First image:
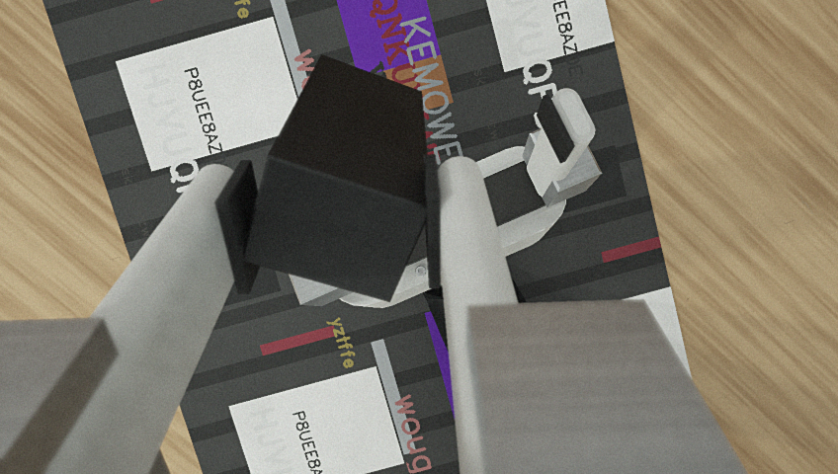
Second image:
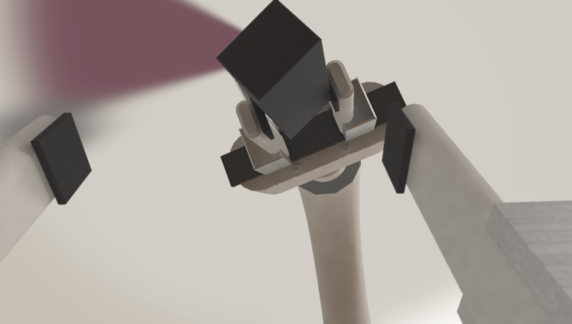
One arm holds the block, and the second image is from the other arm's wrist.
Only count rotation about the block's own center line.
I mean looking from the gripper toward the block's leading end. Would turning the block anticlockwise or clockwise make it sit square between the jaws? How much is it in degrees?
Anticlockwise, 22°

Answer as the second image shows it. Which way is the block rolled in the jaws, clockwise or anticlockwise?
Anticlockwise

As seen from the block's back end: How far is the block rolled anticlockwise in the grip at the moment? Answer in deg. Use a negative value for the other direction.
-22

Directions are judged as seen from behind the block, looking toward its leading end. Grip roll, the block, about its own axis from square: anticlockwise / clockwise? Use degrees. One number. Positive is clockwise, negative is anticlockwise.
22
